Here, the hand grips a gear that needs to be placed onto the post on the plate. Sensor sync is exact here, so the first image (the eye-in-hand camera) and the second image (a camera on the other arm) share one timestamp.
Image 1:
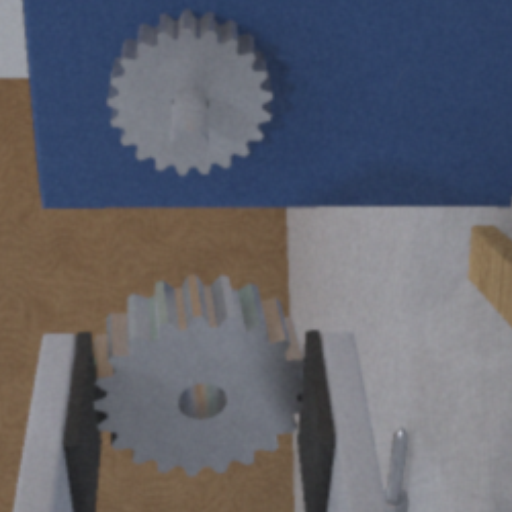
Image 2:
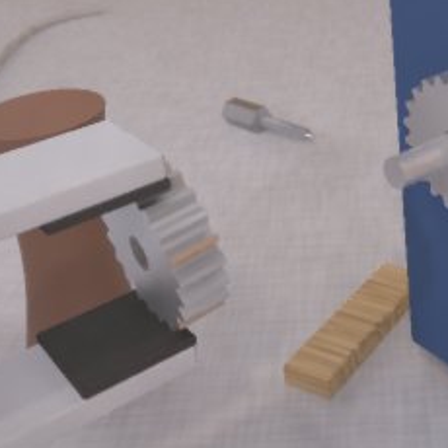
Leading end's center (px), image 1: (196, 358)

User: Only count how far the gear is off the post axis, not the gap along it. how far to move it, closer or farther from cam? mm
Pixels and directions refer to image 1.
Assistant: closer, 14.0 mm

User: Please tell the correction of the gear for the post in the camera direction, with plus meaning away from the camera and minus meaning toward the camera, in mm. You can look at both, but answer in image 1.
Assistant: -14.0 mm
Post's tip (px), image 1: (189, 147)
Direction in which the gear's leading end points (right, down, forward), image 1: [-0.11, -0.57, 0.82]
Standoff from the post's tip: 43.2 mm
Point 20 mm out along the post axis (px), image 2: (318, 207)
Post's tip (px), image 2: (394, 174)
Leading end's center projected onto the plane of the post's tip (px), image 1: (196, 210)

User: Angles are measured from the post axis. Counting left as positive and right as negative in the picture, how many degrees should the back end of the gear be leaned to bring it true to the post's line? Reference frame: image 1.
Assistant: 5°
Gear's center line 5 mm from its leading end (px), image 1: (199, 379)
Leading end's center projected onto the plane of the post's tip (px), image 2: (353, 159)
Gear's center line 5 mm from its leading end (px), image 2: (161, 242)
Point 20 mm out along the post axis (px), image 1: (189, 205)
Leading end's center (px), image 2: (183, 230)
